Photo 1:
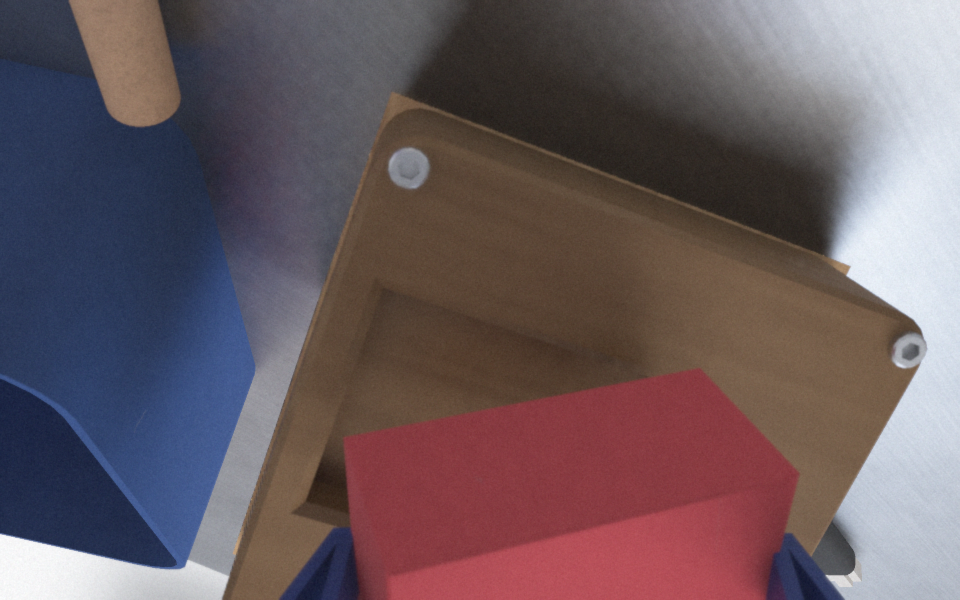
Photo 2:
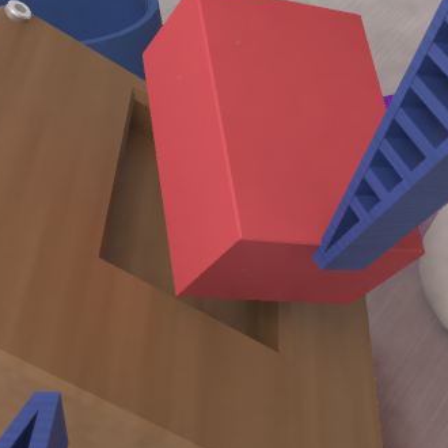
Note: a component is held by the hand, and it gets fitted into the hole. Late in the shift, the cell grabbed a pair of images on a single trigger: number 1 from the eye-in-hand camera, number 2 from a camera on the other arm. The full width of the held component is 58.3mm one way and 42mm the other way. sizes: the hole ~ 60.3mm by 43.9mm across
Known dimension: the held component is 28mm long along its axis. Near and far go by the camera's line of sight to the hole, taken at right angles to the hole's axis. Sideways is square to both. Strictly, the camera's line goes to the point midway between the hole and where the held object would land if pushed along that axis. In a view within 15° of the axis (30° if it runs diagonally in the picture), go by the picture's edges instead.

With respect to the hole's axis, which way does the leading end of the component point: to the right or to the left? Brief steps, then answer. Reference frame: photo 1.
Leading end at (526, 501)
20 mm back along its center line: (574, 591)
If it were straight, that would be at (542, 575)
The difference has a component of 29.0 px to the right
At about 6.86 px/mm, that's 29.0 / 6.86 = 4.2 mm
Its rear end leans asin(4.2 / 20) = 12° that way, so its leading end points to the left
Final answer: left
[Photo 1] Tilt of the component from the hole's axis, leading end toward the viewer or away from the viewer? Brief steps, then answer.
Leading end at (526, 501)
20 mm back along its center line: (574, 591)
If it were straight, that would be at (542, 575)
The difference has a component of 27.1 px away from the viewer
At about 5.72 px/mm, that's 27.1 / 5.72 = 4.7 mm
Its rear end leans asin(4.7 / 20) = 14° that way, so its leading end points toward the viewer
Final answer: toward
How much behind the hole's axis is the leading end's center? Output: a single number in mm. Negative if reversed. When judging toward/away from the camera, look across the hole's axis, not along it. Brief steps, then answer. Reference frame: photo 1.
Photo 1: leading end at (526, 501), hole at (502, 453)
Photo 2: leading end at (243, 177), hole at (205, 211)
Let g be the gap along the axis, d the offset away from photo 1's camera, and s the offset to the right in photo 1
s ≈ 2.4 mm
In photo 1 it looks 8.4 mm out along the axis: 0.49 g + 0.87 d - 0.01 s = 8.4
In photo 2 it looks 11.1 mm out along the axis: 0.84 g - 0.44 d - 0.31 s = 11.1
Solving: g = 14.8 mm, d = 1.3 mm
Final answer: 1.3
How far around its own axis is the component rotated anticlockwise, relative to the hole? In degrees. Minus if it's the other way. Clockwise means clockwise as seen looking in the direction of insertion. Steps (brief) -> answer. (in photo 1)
Across its leading end, its midline runs from (354, 540) to (680, 466)
Matched to the hole, that would run from (364, 483) to (661, 515)
So it's rolled about 23° anticlockwise
Final answer: 23
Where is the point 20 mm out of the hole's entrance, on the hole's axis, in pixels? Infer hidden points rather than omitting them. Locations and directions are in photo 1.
(513, 513)
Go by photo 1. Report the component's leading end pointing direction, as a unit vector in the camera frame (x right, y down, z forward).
[-0.32, -0.49, 0.81]
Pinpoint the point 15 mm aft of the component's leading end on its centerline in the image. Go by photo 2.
(276, 143)
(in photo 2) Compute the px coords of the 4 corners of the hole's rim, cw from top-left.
(138, 93), (281, 177), (284, 348), (108, 255)
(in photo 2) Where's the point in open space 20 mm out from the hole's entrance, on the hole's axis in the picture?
(256, 154)
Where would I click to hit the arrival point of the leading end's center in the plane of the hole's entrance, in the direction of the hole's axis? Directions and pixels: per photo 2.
(205, 219)
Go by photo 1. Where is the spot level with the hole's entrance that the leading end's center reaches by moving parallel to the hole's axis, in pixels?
(516, 457)
